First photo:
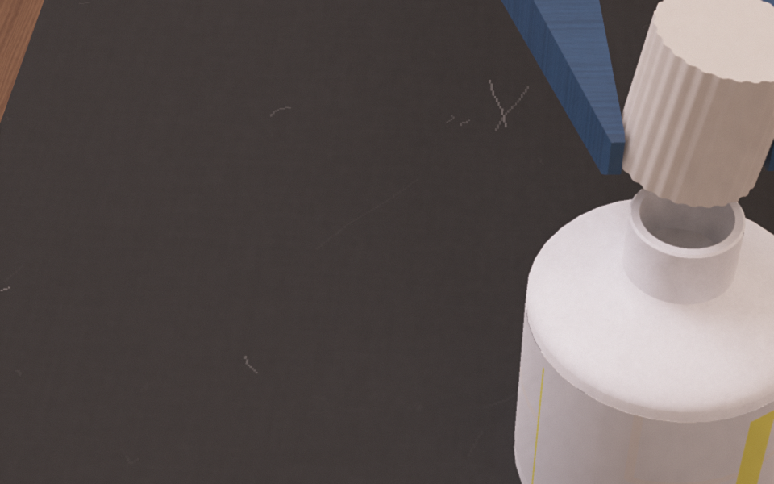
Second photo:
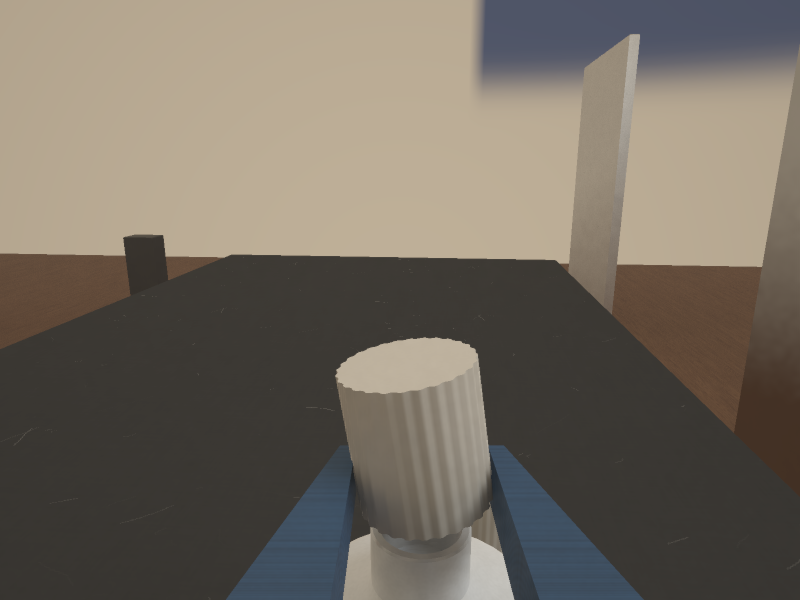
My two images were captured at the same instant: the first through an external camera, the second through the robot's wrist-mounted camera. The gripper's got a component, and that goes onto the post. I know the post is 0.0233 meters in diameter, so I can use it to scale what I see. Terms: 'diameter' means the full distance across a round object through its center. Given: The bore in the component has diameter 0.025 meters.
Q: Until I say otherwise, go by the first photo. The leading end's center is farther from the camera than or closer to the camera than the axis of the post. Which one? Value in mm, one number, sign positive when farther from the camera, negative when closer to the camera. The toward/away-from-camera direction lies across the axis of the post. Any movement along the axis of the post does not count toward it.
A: +4.5
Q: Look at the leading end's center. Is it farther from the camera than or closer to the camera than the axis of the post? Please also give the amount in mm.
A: 4.5 mm farther
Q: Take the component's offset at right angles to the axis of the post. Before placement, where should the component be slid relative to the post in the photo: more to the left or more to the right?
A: It should be slid more to the right.
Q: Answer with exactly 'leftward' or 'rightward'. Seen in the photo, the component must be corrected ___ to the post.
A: rightward
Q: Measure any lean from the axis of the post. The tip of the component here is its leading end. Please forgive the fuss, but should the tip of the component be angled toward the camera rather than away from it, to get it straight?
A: No
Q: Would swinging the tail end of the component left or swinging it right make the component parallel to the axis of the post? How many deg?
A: 8 degrees left
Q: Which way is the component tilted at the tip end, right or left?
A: Left
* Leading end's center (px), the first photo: [685, 157]
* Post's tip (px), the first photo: [687, 215]
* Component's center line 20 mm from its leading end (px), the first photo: [713, 78]
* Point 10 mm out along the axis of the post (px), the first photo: [693, 178]
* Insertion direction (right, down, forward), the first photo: [0.00, 0.71, 0.70]
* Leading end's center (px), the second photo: [426, 494]
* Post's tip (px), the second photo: [420, 524]
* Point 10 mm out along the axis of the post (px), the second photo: [421, 486]
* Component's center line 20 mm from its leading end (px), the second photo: [413, 410]
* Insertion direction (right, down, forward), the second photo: [0.00, 0.97, 0.25]
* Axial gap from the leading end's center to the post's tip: 11.2 mm
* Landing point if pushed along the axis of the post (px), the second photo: [425, 539]
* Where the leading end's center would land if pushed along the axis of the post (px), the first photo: [678, 198]
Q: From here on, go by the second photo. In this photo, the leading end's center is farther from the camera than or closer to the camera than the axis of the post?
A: Closer
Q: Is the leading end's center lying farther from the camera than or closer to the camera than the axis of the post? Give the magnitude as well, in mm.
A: 4.8 mm closer
